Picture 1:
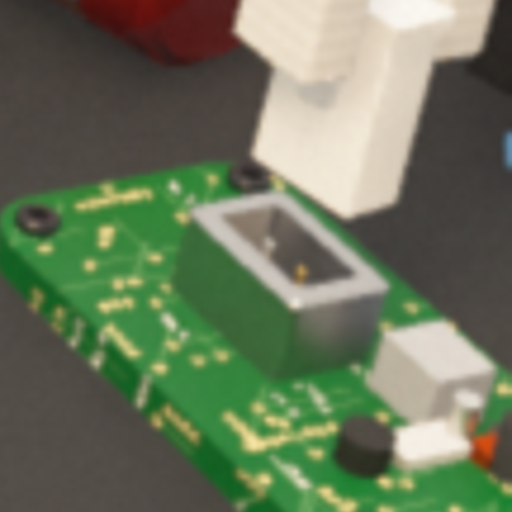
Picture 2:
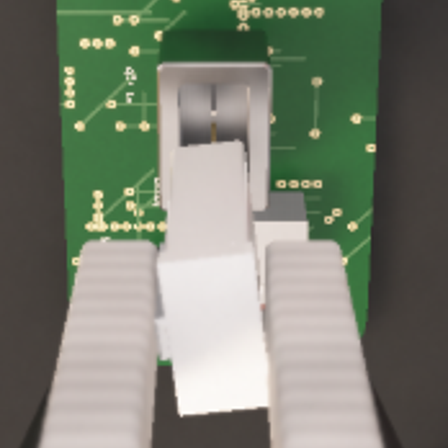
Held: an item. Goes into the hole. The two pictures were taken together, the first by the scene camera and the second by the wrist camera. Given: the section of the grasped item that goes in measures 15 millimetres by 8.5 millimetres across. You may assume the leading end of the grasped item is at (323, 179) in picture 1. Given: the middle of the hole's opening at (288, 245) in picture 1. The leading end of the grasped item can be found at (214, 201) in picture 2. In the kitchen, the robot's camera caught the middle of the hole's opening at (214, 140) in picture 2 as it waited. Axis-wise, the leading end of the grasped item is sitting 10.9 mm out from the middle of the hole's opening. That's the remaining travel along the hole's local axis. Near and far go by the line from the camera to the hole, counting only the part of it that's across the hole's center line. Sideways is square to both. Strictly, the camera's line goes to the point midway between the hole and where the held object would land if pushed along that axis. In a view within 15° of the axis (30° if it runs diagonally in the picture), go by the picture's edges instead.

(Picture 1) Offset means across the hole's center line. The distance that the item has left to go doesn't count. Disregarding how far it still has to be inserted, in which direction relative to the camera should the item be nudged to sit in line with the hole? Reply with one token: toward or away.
away
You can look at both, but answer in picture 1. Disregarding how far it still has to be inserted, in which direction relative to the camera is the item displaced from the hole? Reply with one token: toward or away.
toward
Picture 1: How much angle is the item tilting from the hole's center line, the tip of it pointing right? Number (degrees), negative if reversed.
2
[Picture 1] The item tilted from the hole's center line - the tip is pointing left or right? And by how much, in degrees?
2° right
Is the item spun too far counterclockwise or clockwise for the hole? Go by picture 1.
Counterclockwise
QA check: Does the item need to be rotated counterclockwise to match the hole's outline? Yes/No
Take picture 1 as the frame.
No
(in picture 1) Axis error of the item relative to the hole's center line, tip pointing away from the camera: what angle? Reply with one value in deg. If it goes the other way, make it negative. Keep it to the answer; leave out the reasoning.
-1
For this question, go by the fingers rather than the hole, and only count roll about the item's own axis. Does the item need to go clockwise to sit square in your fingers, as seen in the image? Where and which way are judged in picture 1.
Yes
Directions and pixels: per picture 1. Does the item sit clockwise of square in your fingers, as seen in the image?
No
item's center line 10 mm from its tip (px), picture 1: (342, 106)
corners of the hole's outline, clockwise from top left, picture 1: (217, 215), (278, 203), (361, 276), (299, 289)
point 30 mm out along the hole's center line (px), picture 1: (351, 31)
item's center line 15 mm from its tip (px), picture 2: (215, 272)
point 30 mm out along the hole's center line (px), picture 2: (215, 283)
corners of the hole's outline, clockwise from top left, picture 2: (178, 83), (250, 83), (249, 194), (179, 194)
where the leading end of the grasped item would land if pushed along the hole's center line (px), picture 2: (214, 155)
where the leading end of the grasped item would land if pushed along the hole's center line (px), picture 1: (300, 255)
